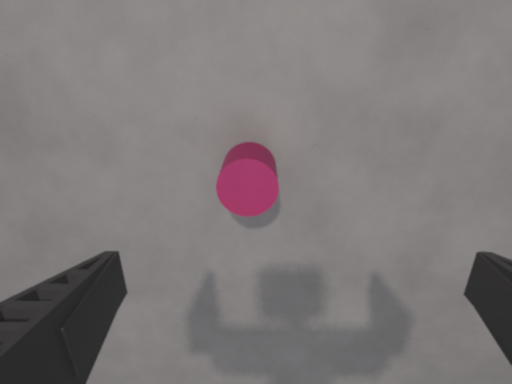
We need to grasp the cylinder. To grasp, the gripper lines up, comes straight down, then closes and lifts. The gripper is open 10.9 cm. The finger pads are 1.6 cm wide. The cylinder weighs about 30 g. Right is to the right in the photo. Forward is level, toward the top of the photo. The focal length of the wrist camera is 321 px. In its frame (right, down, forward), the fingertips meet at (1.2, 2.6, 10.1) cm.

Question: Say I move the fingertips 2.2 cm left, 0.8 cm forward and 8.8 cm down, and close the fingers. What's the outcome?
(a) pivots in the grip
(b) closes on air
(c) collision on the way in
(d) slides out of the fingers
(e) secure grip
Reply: e

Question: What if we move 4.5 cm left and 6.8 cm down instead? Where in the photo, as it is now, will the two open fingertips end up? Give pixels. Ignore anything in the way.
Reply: (87, 188) and (300, 188)

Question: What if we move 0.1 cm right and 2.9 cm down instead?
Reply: (154, 227) and (427, 227)

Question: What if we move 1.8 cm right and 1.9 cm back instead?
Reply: (186, 317) and (510, 319)
